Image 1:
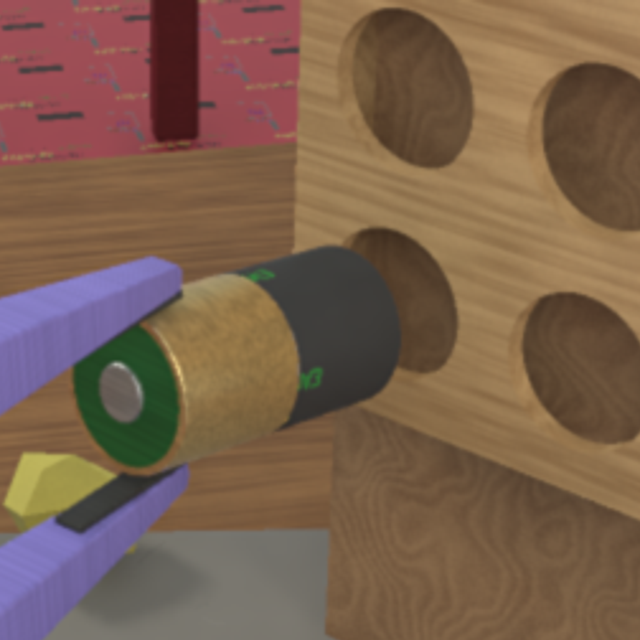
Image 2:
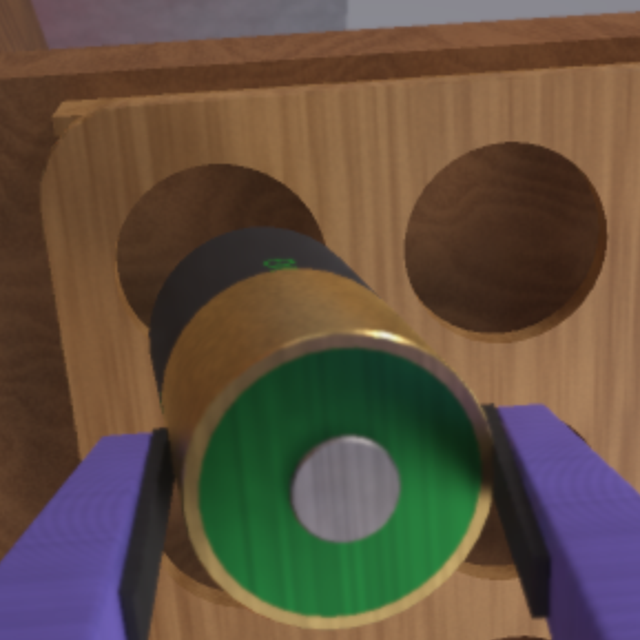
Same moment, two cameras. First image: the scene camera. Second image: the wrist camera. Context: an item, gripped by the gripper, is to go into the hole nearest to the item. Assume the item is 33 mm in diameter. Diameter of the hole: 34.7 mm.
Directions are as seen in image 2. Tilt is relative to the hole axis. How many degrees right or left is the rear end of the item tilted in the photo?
6° right.
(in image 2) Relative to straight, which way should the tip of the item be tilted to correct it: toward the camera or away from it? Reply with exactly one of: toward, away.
toward
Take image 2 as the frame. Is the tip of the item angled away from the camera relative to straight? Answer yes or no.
yes
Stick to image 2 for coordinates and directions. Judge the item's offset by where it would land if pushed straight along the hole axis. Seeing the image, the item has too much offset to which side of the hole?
The right
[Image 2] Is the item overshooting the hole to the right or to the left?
right
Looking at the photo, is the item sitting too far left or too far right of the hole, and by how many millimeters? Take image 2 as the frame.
Too far right, 5.4 mm
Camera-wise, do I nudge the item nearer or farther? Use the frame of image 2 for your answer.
nearer
